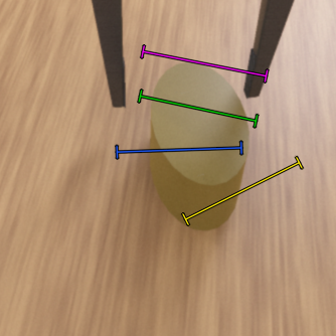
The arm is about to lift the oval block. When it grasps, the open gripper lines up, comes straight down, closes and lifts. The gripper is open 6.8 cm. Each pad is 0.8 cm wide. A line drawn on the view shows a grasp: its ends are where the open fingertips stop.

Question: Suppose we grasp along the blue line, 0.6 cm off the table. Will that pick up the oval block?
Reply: Yes
